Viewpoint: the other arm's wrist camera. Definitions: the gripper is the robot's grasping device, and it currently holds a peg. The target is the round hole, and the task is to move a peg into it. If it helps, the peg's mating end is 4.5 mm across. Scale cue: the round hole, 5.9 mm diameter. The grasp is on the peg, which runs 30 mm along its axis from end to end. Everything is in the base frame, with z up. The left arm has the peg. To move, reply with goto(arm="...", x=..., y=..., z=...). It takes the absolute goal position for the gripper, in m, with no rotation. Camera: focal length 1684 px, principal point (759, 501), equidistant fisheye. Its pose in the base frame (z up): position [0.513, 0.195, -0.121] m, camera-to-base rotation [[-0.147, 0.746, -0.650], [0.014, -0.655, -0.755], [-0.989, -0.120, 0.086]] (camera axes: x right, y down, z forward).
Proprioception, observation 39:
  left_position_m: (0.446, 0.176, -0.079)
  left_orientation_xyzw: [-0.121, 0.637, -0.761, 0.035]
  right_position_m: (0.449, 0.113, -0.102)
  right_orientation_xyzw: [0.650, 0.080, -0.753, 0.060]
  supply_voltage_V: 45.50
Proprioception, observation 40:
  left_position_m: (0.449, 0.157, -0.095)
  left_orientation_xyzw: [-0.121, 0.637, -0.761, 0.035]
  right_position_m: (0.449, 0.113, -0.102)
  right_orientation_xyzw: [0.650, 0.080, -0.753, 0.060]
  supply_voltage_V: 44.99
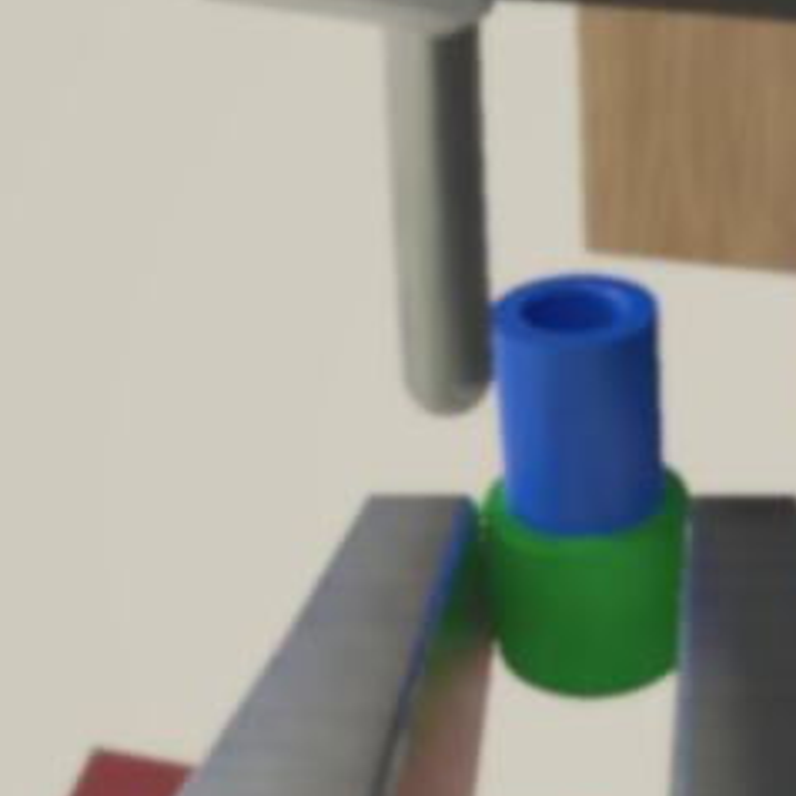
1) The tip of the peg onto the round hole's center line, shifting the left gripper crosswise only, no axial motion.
goto(arm="left", x=0.431, y=0.152, z=-0.097)
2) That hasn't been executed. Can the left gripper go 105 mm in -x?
goto(arm="left", x=0.344, y=0.157, z=-0.095)
